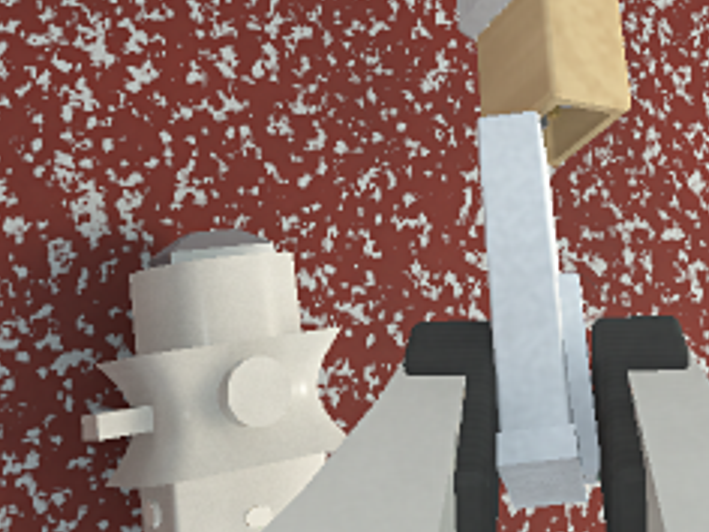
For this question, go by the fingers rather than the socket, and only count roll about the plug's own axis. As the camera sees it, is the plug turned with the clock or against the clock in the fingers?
against

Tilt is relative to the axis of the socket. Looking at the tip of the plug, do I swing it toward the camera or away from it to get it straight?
Toward

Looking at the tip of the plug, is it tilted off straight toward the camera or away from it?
Away

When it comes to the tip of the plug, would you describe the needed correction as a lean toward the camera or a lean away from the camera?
Toward

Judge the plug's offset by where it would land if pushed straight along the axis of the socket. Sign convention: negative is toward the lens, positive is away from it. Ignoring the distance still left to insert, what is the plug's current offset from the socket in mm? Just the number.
-5.2

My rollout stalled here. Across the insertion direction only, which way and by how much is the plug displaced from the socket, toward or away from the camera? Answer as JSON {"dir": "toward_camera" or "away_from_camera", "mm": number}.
{"dir": "toward_camera", "mm": 5.2}

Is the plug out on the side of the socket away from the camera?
No

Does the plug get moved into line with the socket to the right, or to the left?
right

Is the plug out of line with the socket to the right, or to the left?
left

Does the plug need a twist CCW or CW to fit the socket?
It needs a 34° twist CW.
